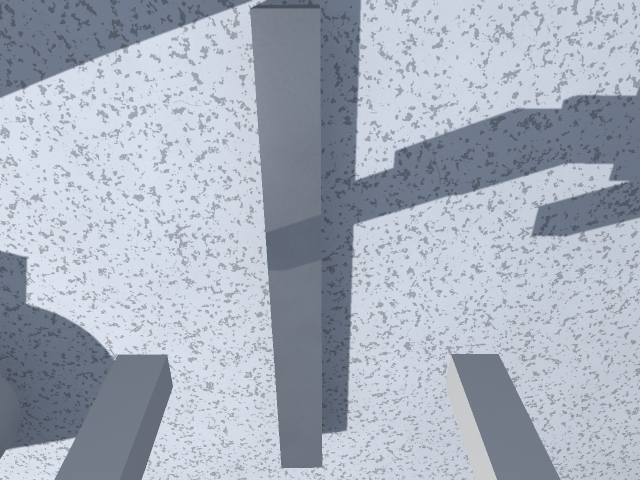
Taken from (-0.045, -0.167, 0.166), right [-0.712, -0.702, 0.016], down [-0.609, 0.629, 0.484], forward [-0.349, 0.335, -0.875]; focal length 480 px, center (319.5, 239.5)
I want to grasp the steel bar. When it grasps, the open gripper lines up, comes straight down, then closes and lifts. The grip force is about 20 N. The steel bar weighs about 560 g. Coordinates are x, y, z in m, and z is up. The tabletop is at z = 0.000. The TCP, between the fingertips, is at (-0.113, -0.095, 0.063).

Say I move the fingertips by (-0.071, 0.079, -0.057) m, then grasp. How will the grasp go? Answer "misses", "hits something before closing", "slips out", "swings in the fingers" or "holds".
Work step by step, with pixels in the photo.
Open fingertips: (222, 444) and (381, 444)
Their height above the table: 0.006 m
Way in: clear.
The fingers overlap it by 0.013 m from their tips.
Width at the pads: 0.019 m
Once gripped, the pads press on it head-on.
Weight: about 560 g
Center of mass: (296, 284), 0.097 m horizontally from the middle of where it's gripped
That's more twist than the pads can resist.
Answer: swings in the fingers
